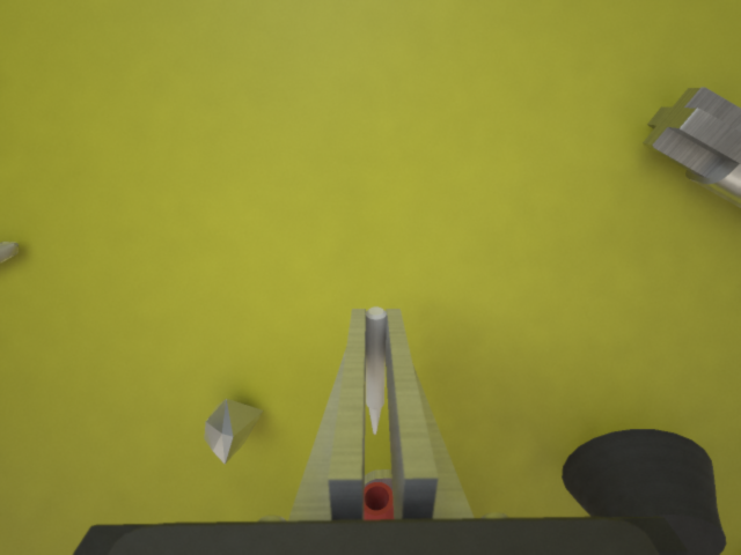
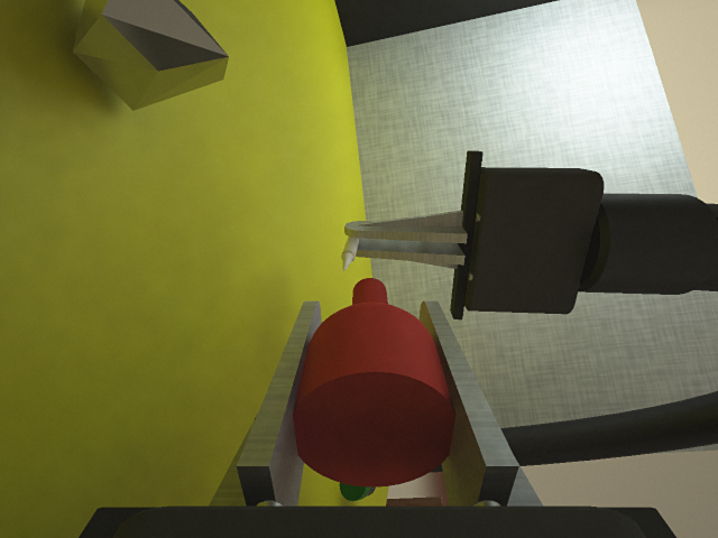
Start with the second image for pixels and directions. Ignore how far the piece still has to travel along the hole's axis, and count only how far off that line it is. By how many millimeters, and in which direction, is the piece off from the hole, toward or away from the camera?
1.6 mm away from the camera

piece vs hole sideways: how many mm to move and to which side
11.4 mm, right

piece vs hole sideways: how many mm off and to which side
11.4 mm, left

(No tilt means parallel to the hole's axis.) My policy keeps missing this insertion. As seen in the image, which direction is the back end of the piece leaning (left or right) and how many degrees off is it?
Right, 3.9 degrees

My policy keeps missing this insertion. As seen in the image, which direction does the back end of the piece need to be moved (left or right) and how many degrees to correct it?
Left, 3.9 degrees

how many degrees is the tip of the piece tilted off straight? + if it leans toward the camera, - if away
+4.4°
